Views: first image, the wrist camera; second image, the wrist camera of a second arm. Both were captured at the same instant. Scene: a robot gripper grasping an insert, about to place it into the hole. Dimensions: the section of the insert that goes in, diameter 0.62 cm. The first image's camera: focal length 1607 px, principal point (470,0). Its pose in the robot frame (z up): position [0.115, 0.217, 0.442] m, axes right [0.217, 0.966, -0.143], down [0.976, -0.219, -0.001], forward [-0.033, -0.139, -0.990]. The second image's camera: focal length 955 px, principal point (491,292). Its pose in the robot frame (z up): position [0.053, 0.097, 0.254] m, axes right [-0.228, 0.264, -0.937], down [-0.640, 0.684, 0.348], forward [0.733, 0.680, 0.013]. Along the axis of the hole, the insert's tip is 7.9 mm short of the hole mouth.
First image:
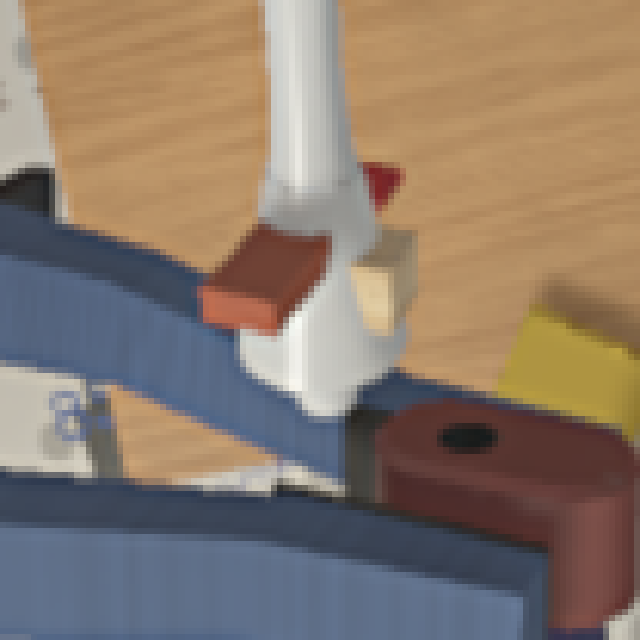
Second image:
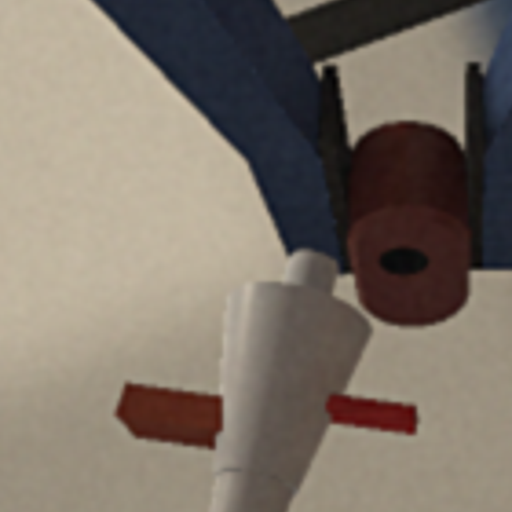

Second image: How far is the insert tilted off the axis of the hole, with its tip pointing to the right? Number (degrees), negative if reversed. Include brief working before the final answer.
Tip at (314,263)
20 mm back along its center line: (274,413)
If it were straight, that would be at (306,409)
The difference has a component of 32.5 px to the left
At about 8.97 px/mm, that's 32.5 / 8.97 = 3.6 mm
Its tail end leans asin(3.6 / 20) = 10° that way, so its tip points to the right
Answer: 10

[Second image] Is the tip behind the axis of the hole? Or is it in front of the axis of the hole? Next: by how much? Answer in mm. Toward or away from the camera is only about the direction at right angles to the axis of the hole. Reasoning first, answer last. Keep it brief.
The second image: tip at (314,263), hole at (403,261)
The first image: tip at (328,397), hole at (469,437)
Let g be the gap along the axis, d the offset away from the second image's camera, and s the offset to the right in the second image
s ≈ -11.6 mm
In the second image it looks 0.2 mm out along the axis: 0.83 g + 0.56 d + 0.03 s = 0.2
In the first image it looks -14.9 mm across the axis (right is positive): 0.88 d + 0.47 s = -14.9
Solving: g = 7.9 mm, d = -10.7 mm
Answer: in front, 10.7 mm

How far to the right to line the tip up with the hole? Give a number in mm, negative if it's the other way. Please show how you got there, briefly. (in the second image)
Tip at (314,263), hole at (403,261)
Gap along the axis ≈ 7.9 mm
Pushed straight in, it lands at (317,212)
Its miss has a component of 87.5 px to the left
Scale that way ≈ 7.53 px/mm
Offset = 87.5 / 7.53 = 11.6 mm
Answer: 11.6

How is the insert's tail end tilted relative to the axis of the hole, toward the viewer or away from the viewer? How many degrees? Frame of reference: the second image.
away, 5°
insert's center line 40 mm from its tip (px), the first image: (305,61)
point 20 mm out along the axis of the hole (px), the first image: (465,267)
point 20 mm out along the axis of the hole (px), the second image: (404,390)
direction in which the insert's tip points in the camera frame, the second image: [0.14, -0.87, 0.47]
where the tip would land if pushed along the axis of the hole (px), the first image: (331,464)
